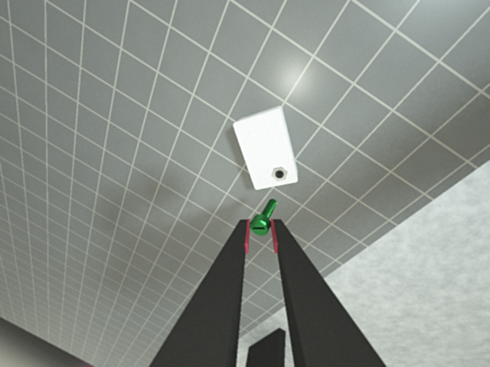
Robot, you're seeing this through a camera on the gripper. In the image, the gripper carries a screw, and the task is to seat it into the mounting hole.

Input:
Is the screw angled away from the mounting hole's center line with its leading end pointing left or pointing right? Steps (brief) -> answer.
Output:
Leading end at [273, 202]
30 mm back along its center line: [262, 220]
If it were straight, that would be at [269, 222]
The difference has a component of 7.0 px left
At about 1.27 px/mm, that's 7.0 / 1.27 = 5.5 mm
Its rear end leans asin(5.5 / 30) = 11° that way, so its leading end points right
Answer: right

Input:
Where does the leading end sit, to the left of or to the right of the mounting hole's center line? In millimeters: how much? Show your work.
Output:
Leading end at [273, 202], mounting hole at [279, 174]
Gap along the axis ≈ 35.2 mm
Pushed straight in, it lands at [276, 184]
Its miss has a component of 1.5 px left
Scale that way ≈ 0.96 px/mm
Offset = 1.5 / 0.96 = 1.6 mm
Answer: 1.6 mm left

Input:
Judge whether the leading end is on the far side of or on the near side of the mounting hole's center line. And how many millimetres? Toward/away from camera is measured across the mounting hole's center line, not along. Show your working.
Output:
Leading end at [273, 202], mounting hole at [279, 174]
Gap along the axis ≈ 35.2 mm
Pushed straight in, it lands at [276, 184]
Its miss has a component of 10.8 px to the far side
Scale that way ≈ 0.85 px/mm
Offset = 10.8 / 0.85 = 12.7 mm
Answer: 12.7 mm to the far side

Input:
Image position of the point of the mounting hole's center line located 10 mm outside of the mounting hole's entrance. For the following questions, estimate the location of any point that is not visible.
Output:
[278, 178]

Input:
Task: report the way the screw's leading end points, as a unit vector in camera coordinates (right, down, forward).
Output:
[0.39, -0.42, 0.82]
